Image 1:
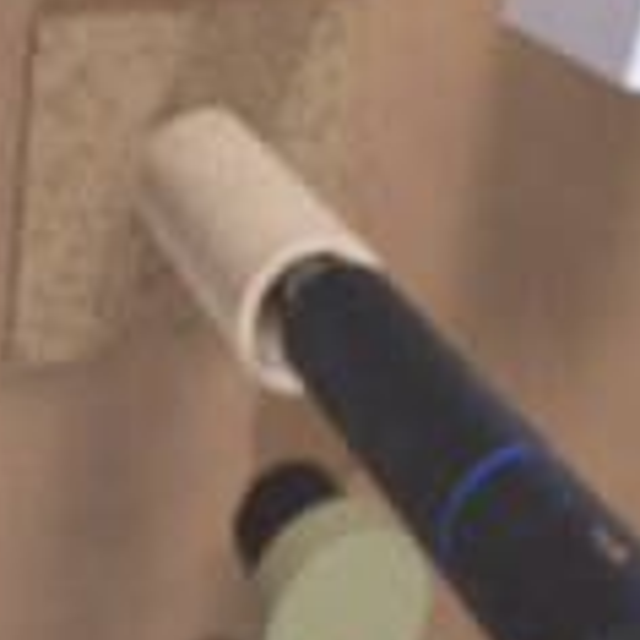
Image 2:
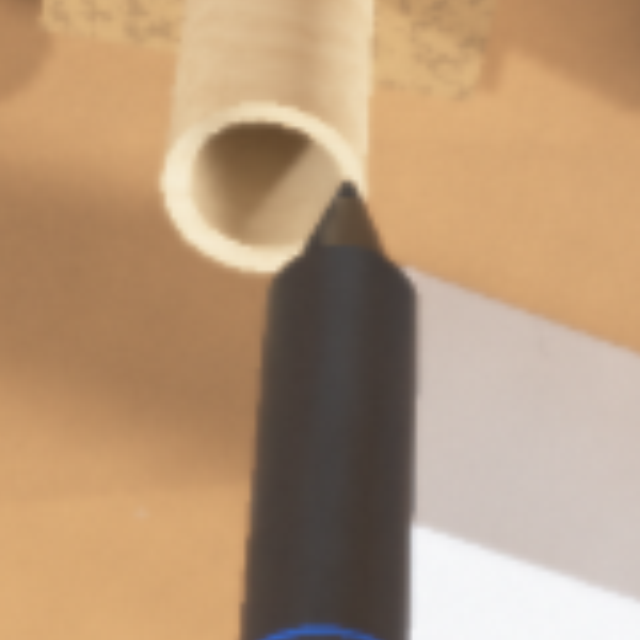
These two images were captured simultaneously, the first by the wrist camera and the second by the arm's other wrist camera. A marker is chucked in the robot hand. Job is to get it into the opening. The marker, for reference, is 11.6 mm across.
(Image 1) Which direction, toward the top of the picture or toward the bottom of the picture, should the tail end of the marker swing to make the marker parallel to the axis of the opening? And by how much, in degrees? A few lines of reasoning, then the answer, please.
Leading end at (291, 266)
50 mm back along its center line: (490, 501)
If it were straight, that would be at (490, 501)
The difference has a component of 0.0 px toward the top of the picture
At about 12.84 px/mm, that's 0.0 / 12.84 = 0.0 mm
Its tail end leans asin(0.0 / 50) = 0° that way
Final answer: 0°
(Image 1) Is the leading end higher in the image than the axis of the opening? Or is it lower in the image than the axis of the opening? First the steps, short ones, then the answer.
Leading end at (291, 266), opening at (313, 312)
Gap along the axis ≈ 2.5 mm
Pushed straight in, it lands at (284, 258)
Its miss has a component of 61.8 px toward the top of the picture
Scale that way ≈ 9.42 px/mm
Offset = 61.8 / 9.42 = 6.6 mm
Final answer: higher
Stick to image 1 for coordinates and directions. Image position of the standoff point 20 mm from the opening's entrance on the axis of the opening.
(379, 393)
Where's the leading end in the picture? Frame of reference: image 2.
(348, 185)
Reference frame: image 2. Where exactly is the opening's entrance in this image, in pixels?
(264, 190)
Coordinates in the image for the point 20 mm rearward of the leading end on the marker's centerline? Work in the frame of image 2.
(339, 352)
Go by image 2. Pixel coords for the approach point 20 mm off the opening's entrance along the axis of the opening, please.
(250, 354)
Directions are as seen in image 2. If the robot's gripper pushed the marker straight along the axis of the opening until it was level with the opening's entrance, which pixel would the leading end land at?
(349, 166)
